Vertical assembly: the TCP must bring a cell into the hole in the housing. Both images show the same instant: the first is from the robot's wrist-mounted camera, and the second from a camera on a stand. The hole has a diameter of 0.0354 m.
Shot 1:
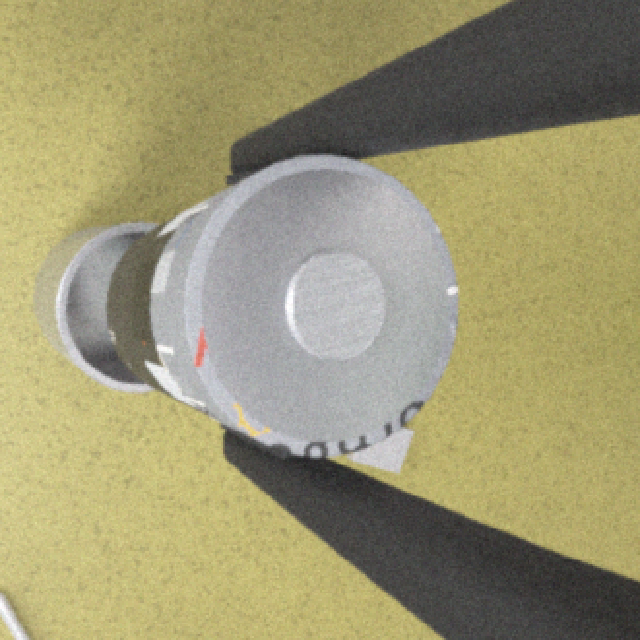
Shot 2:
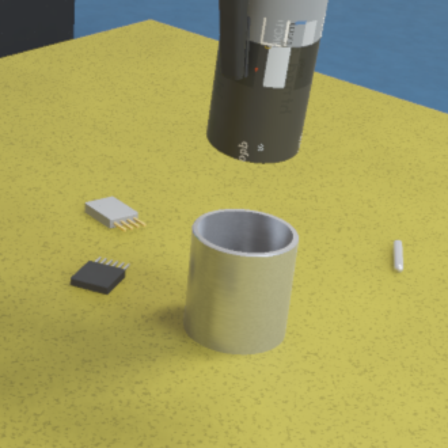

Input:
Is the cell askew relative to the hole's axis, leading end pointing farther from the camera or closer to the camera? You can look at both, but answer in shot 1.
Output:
farther
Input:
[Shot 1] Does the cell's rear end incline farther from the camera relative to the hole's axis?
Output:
no
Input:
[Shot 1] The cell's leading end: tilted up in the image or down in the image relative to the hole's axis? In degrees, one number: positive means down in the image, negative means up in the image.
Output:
3.2
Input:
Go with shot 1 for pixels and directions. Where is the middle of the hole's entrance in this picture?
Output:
[142, 308]
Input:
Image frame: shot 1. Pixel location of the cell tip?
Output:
[194, 308]
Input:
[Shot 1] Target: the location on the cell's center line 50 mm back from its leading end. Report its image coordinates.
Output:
[296, 306]
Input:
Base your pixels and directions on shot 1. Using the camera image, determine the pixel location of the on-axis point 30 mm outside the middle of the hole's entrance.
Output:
[184, 320]
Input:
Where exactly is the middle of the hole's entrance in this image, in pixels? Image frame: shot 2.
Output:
[245, 231]
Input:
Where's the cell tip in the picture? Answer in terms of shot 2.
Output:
[252, 140]
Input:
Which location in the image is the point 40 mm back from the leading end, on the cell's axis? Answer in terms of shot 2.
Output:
[270, 32]
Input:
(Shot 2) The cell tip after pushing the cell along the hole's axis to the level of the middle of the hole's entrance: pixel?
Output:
[242, 233]
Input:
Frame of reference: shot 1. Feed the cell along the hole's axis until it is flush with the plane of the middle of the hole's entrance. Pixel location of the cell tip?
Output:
[141, 296]
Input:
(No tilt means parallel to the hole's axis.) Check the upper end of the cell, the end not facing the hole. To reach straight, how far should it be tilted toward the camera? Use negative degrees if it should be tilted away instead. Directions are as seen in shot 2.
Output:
-6.6°
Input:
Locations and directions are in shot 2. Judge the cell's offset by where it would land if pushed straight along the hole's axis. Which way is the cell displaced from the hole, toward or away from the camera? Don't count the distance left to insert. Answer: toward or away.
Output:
toward
